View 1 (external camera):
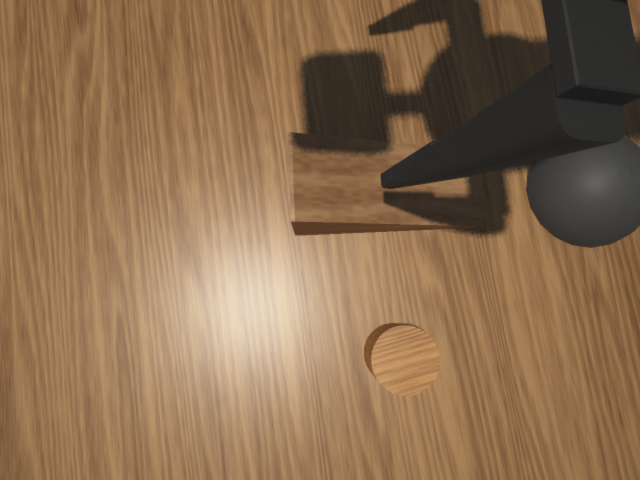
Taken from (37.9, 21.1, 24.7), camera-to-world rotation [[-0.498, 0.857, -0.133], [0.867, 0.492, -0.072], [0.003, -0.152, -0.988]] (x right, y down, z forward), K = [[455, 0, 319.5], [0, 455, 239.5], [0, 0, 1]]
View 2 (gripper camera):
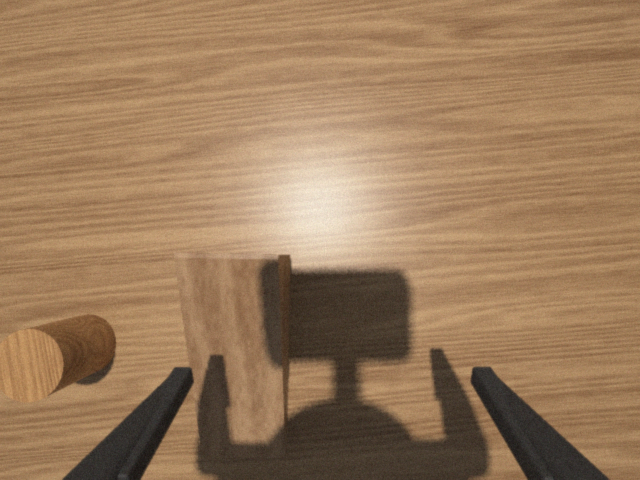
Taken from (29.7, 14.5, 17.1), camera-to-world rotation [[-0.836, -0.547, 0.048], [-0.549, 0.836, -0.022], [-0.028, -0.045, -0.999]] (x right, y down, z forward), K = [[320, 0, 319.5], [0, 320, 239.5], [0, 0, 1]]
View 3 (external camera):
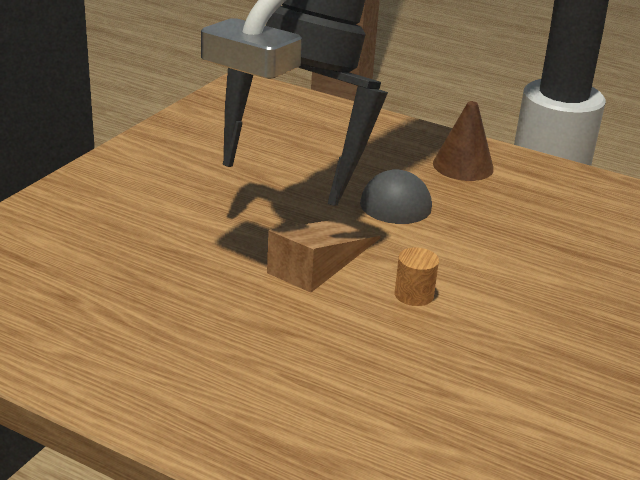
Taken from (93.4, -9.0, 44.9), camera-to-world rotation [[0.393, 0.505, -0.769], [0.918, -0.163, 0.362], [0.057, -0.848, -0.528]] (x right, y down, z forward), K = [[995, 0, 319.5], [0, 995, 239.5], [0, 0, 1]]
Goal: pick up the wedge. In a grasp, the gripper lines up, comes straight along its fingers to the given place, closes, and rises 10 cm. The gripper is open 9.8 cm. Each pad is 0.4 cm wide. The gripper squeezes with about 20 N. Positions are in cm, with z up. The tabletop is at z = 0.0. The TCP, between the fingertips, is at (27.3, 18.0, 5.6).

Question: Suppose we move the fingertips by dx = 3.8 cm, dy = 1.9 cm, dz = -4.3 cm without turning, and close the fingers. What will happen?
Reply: It's held firmly, and lifts cleanly.

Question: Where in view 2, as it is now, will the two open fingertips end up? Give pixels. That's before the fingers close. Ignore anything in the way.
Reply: (146, 330) and (344, 329)

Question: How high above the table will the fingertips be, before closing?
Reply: 1.3 cm
